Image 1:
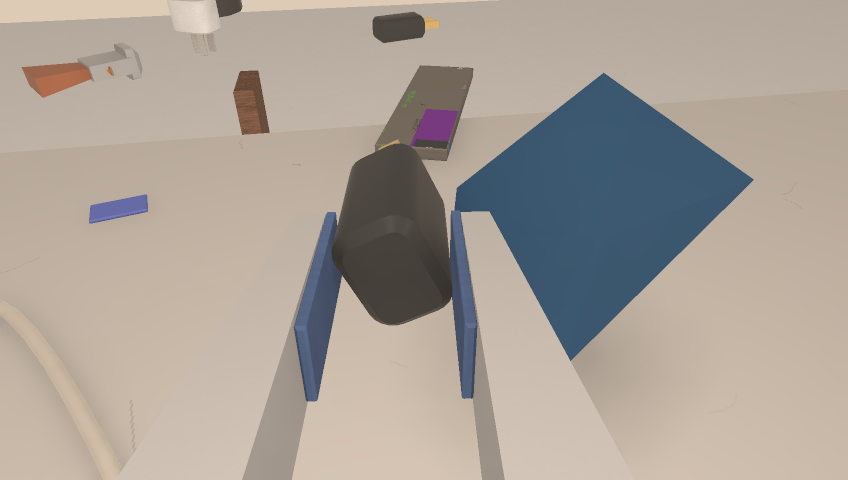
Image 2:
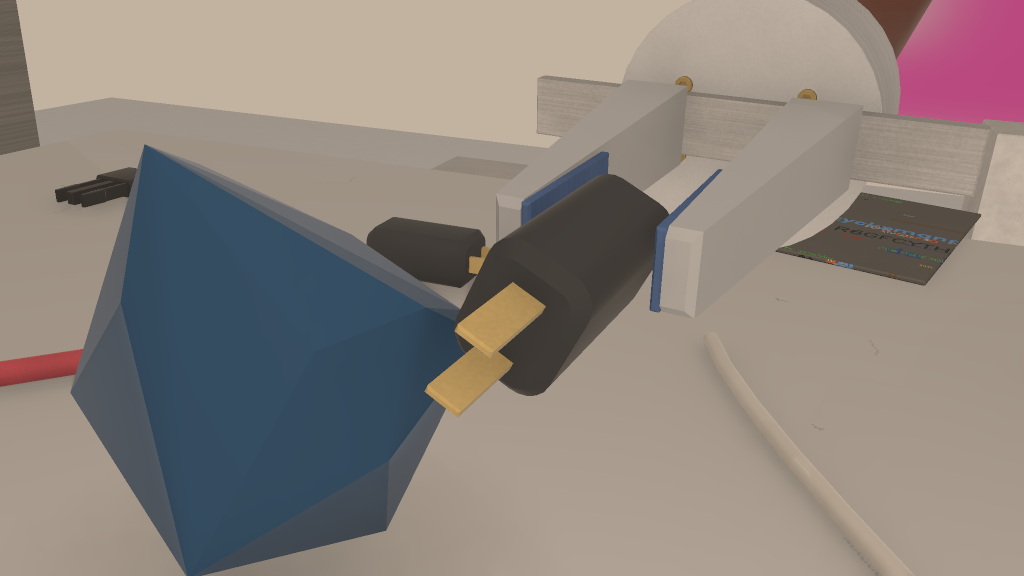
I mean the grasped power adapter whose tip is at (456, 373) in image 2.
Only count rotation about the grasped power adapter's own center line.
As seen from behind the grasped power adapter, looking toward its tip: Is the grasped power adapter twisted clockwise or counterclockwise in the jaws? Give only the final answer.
Counterclockwise
